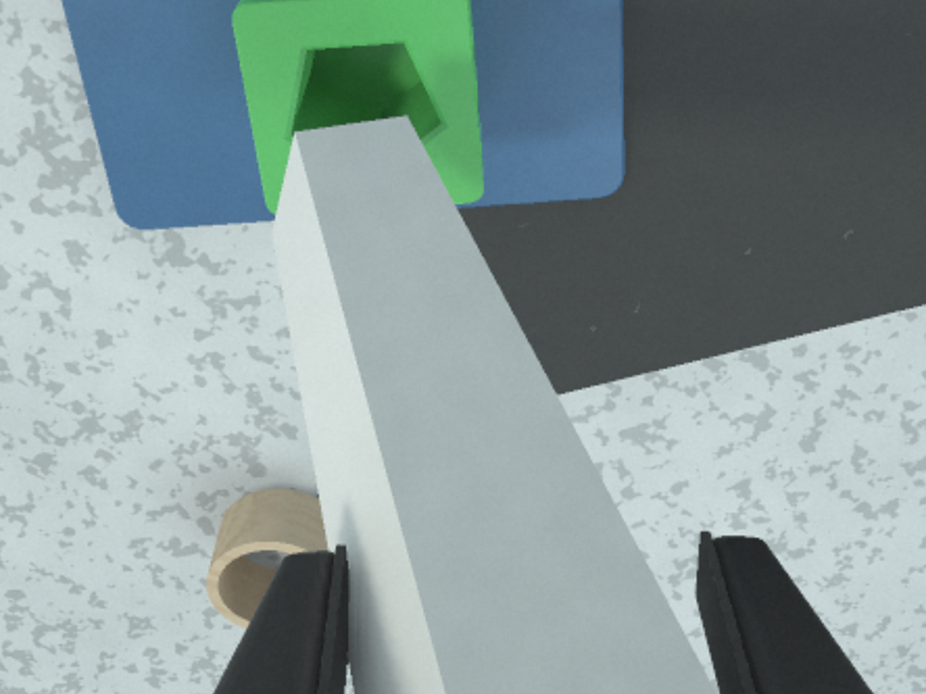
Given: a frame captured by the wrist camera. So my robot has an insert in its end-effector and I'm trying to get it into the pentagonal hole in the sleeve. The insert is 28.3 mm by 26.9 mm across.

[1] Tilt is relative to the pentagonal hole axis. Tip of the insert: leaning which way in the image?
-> Left
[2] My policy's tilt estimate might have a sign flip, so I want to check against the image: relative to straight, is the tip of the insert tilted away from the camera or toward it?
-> The tip is tilted away from the camera.
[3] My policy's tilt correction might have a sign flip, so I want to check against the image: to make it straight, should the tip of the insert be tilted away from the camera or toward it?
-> The tip should be tilted toward the camera.
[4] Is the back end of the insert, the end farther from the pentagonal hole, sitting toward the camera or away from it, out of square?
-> Toward the camera
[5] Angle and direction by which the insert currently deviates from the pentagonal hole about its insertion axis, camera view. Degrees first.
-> 2° clockwise
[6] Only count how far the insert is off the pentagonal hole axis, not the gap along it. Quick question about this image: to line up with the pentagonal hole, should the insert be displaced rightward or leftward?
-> It should be displaced leftward.
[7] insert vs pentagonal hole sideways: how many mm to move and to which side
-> 1.5 mm, left
